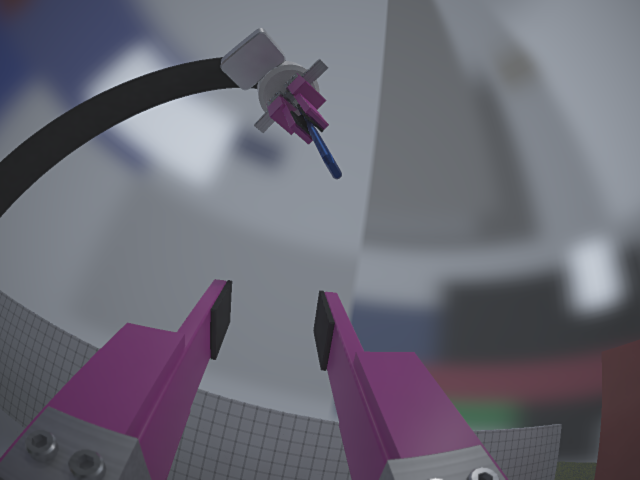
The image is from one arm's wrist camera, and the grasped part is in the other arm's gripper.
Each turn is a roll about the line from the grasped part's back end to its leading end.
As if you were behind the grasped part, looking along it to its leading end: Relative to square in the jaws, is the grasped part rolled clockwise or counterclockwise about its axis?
counterclockwise
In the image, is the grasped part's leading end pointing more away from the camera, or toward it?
toward
